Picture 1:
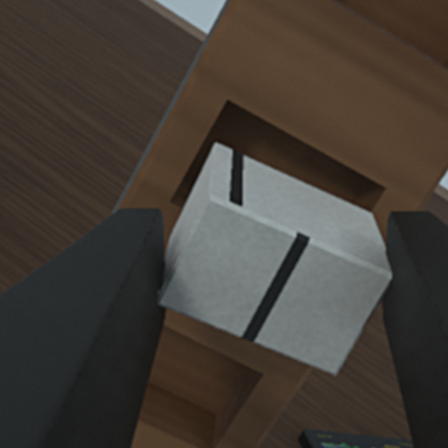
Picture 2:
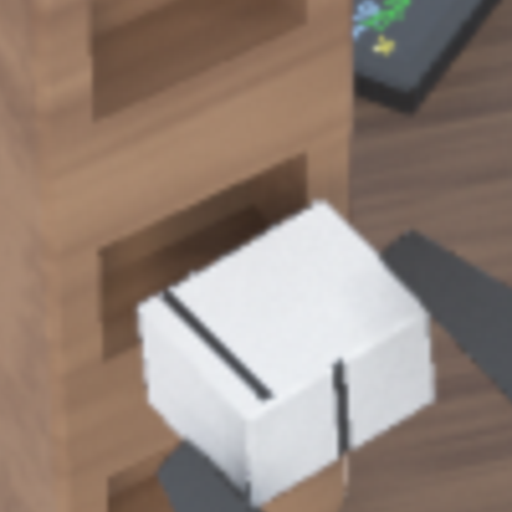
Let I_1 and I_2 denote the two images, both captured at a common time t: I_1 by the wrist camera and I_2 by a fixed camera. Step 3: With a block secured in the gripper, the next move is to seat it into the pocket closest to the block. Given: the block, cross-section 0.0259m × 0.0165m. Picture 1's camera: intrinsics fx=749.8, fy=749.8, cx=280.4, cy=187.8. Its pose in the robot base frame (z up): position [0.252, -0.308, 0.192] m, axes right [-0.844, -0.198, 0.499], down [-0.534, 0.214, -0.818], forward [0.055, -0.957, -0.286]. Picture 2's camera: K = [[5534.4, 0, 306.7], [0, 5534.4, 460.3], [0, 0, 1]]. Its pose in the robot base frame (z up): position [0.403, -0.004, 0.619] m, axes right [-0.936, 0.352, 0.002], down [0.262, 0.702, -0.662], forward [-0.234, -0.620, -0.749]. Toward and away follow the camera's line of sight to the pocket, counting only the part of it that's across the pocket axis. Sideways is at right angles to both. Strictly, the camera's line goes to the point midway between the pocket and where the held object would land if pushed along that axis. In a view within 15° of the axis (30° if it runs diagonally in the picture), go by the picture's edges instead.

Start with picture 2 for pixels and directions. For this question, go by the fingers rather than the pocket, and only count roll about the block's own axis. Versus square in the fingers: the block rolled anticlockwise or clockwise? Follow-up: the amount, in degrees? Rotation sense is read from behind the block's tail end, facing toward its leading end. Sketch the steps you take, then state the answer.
Across its leading end, its midline runs from (144, 350) to (317, 247)
Square in the fingers, that would run from (156, 374) to (307, 222)
So it's rolled about 25° clockwise
Answer: clockwise, 25°
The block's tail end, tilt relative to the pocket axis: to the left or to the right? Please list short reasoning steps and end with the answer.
Leading end at (231, 298)
20 mm back along its center line: (335, 402)
If it were straight, that would be at (329, 405)
The difference has a component of 6.7 px to the right
At about 8.83 px/mm, that's 6.7 / 8.83 = 0.8 mm
Its tail end leans asin(0.8 / 20) = 2° that way, so its leading end points to the left
Answer: right
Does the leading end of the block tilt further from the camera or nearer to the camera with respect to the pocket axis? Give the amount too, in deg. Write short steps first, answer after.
Leading end at (231, 298)
20 mm back along its center line: (335, 402)
If it were straight, that would be at (329, 405)
The difference has a component of 2.0 px further from the camera
At about 4.88 px/mm, that's 2.0 / 4.88 = 0.4 mm
Its tail end leans asin(0.4 / 20) = 1° that way, so its leading end points nearer to the camera
Answer: nearer, 1°
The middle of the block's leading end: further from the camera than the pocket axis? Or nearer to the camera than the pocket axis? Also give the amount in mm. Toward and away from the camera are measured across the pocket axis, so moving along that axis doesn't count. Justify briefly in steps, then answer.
Picture 2: leading end at (231, 298), pocket at (204, 256)
Picture 1: leading end at (270, 223), pocket at (277, 195)
Let g be the gap along the axis, d the offset away from picture 2's camera, and s the offset to the right in picture 2
s ≈ -0.9 mm
In picture 2 it looks 5.7 mm out along the axis: 0.81 g + 0.58 d = 5.7
In picture 1 it looks 4.3 mm out along the axis: 0.34 g + 0.94 d + 0.04 s = 4.3
Solving: g = 5.0 mm, d = 2.8 mm
Answer: further, 2.8 mm
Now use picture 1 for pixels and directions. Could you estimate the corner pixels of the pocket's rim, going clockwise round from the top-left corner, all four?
(227, 99), (386, 188), (324, 282), (169, 201)
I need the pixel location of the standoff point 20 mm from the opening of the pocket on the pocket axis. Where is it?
(277, 246)
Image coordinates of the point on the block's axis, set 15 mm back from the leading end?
(273, 267)
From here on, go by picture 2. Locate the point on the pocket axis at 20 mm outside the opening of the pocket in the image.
(301, 362)
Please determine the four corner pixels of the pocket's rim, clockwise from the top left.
(98, 249), (306, 149), (306, 263), (102, 362)
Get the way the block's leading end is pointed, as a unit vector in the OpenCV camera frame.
[-0.59, -0.60, 0.53]
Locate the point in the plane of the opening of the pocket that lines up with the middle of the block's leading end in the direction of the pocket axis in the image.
(207, 272)
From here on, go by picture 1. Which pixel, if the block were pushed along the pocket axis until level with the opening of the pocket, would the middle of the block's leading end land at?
(271, 211)
